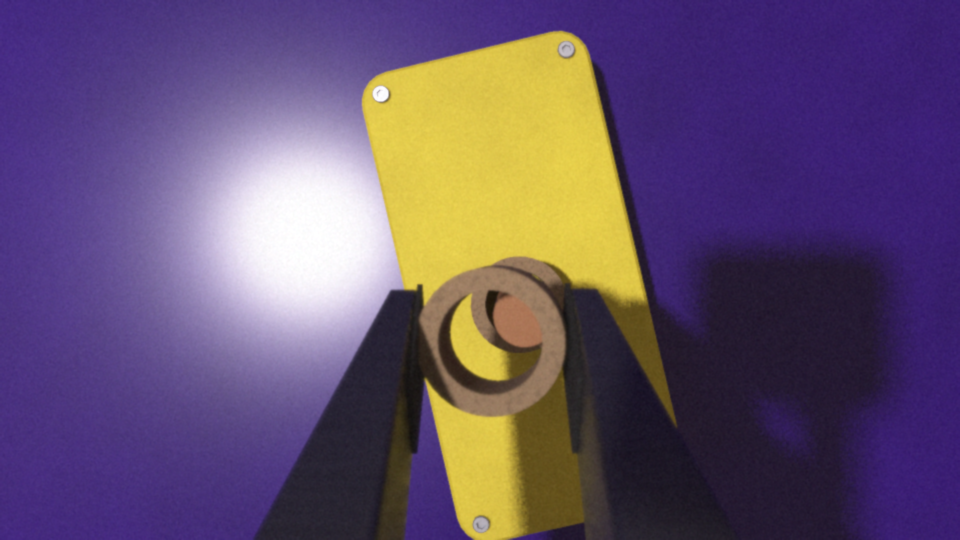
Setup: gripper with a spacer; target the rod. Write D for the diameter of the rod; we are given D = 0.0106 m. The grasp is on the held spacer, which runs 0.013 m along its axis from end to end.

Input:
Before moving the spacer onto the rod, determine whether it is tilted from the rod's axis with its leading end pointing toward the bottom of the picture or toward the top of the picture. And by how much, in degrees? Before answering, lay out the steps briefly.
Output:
Leading end at (497, 332)
10 mm back along its center line: (491, 340)
If it were straight, that would be at (497, 337)
The difference has a component of 2.5 px toward the bottom of the picture
At about 6.62 px/mm, that's 2.5 / 6.62 = 0.4 mm
Its tail end leans asin(0.4 / 10) = 2° that way, so its leading end points toward the top of the picture
=> 2° up

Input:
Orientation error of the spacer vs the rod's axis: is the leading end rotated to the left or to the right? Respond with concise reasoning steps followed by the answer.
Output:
Leading end at (497, 332)
10 mm back along its center line: (491, 340)
If it were straight, that would be at (497, 337)
The difference has a component of 6.0 px to the left
At about 6.62 px/mm, that's 6.0 / 6.62 = 0.9 mm
Its tail end leans asin(0.9 / 10) = 5° that way, so its leading end points to the right
=> right

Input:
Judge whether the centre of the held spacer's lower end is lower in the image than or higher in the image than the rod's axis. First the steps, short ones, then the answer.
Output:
Leading end at (497, 332), rod at (524, 316)
Gap along the axis ≈ 5.3 mm
Pushed straight on, it lands at (498, 330)
Its miss has a component of 14.5 px toward the bottom of the picture
Scale that way ≈ 5.88 px/mm
Offset = 14.5 / 5.88 = 2.5 mm
=> lower
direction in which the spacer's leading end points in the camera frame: [0.12, -0.04, 0.99]
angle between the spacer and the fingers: 33°
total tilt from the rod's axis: 6°
